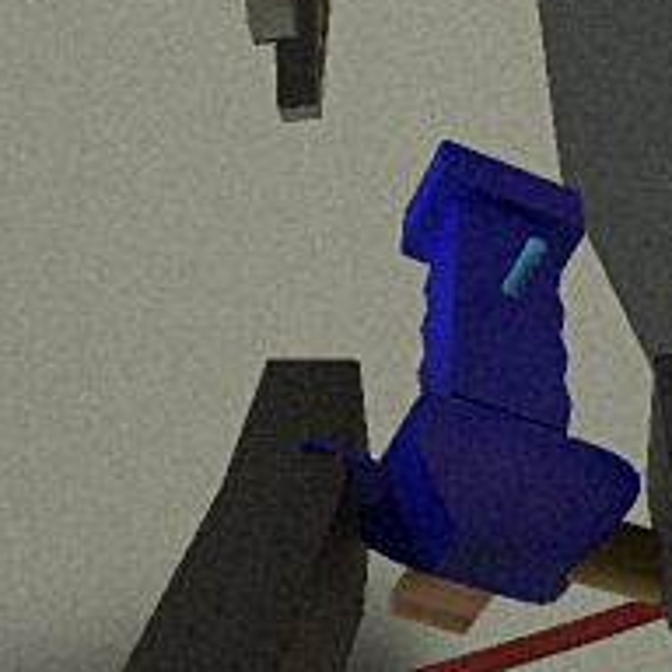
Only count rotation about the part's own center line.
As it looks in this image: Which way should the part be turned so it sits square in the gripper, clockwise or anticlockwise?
anticlockwise
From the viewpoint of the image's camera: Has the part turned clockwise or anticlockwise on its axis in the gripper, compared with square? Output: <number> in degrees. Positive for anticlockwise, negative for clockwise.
-26
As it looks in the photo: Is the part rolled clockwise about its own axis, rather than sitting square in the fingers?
yes
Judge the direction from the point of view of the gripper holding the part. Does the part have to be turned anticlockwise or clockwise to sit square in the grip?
anticlockwise
